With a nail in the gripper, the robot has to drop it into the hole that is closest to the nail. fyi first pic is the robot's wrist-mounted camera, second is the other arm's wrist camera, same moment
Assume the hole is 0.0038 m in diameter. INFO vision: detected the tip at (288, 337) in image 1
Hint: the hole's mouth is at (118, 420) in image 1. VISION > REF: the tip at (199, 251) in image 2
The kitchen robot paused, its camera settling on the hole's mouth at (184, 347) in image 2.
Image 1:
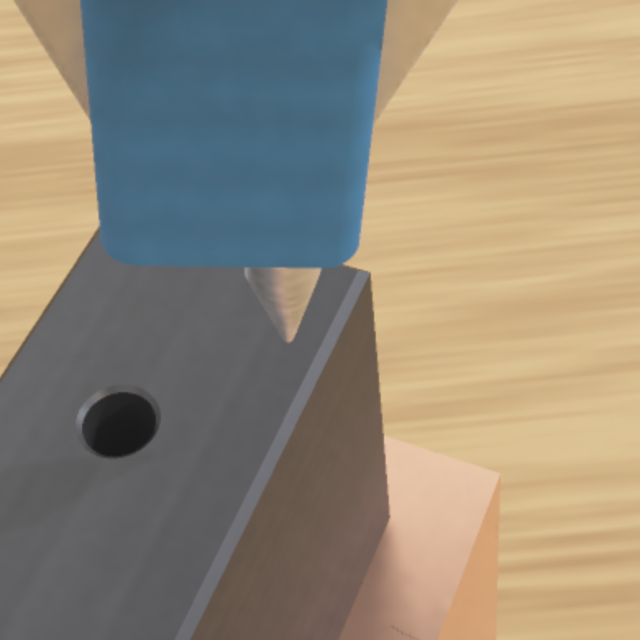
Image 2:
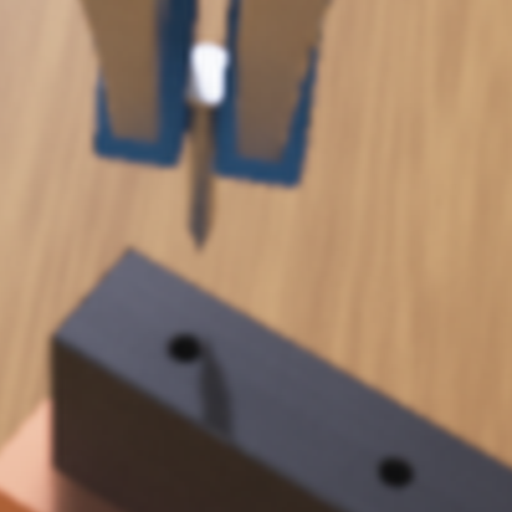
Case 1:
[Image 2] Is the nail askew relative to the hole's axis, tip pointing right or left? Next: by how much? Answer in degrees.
Right, 1°
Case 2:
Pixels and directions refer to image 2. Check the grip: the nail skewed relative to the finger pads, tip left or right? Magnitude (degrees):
Right, 1°
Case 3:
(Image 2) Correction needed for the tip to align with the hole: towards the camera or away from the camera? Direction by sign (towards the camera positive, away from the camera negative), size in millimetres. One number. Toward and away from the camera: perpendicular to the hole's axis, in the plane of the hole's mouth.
9.1
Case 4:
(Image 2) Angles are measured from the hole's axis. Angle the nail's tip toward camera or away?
away
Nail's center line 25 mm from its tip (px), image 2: (205, 101)
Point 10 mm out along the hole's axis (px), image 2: (188, 294)
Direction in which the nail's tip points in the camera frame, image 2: [-0.03, 0.71, 0.70]
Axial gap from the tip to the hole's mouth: 5.9 mm
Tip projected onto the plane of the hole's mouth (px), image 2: (197, 282)
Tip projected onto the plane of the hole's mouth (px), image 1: (299, 407)
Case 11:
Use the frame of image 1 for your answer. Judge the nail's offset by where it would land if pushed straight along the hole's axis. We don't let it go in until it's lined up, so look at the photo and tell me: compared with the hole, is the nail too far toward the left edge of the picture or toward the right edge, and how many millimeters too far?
Toward the right edge, 9.0 mm
